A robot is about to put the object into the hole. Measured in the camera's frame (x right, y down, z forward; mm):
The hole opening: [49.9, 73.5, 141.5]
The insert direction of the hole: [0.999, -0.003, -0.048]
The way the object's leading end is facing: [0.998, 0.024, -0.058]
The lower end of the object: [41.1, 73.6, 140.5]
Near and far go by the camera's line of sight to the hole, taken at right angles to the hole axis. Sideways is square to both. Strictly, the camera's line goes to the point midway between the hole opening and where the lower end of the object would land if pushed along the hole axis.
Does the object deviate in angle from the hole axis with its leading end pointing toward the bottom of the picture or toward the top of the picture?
Down
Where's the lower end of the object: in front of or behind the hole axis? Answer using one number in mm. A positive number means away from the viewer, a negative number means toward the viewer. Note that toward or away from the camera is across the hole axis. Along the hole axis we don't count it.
-1.2
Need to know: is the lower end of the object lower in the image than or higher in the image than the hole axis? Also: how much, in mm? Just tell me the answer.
0.7 mm lower
